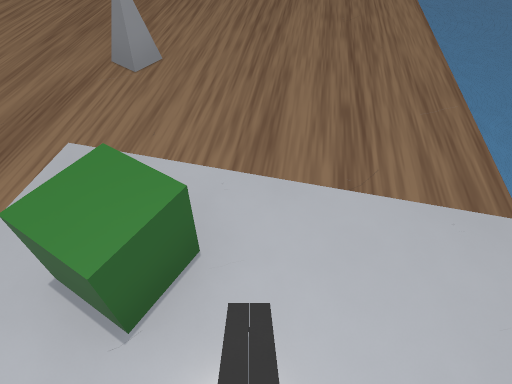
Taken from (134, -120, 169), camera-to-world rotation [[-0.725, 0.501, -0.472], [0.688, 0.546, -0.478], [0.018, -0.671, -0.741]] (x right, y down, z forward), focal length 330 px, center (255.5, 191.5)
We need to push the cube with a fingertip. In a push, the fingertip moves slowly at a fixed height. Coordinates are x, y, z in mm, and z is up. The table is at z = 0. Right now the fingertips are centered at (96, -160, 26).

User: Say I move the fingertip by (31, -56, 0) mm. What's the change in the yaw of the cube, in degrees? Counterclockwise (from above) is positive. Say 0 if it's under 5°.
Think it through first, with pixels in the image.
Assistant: The push goes from (249, 318) to (121, 276).
In the image, it goes mostly left.
The center of mass is at (115, 235).
The push's line passes below the center of mass.
Pushing left, below the center of mass, turns it clockwise.
Answer: -19
